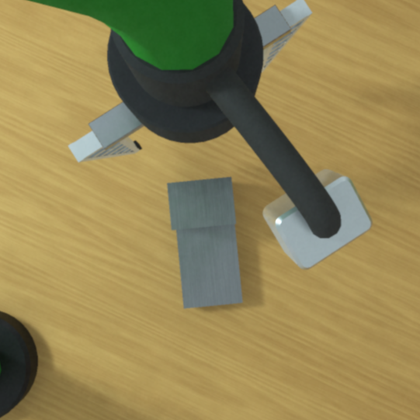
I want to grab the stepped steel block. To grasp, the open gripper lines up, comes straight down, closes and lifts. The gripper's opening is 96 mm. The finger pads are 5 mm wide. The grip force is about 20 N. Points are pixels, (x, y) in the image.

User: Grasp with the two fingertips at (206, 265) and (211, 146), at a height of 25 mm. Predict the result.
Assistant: It's held firmly, and lifts cleanly.
